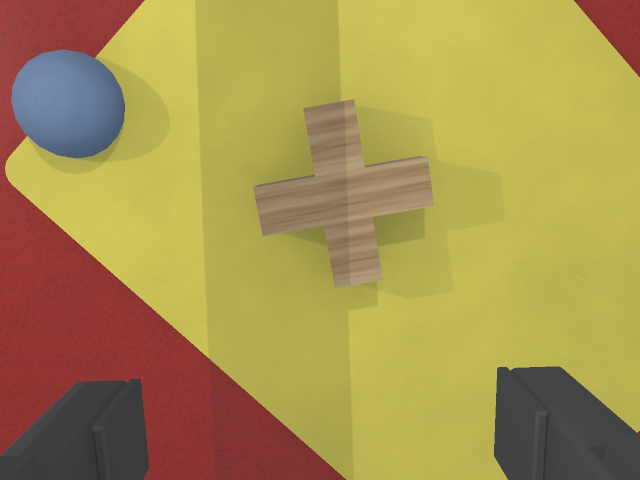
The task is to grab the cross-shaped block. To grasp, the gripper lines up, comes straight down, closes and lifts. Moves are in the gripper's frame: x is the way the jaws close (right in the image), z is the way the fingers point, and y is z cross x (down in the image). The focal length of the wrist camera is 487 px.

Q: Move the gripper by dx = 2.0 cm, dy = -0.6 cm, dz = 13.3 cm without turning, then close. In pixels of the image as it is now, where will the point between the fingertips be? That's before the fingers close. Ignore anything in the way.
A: (356, 259)

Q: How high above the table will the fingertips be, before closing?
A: 0.9 cm

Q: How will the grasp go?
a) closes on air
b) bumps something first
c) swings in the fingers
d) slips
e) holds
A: e
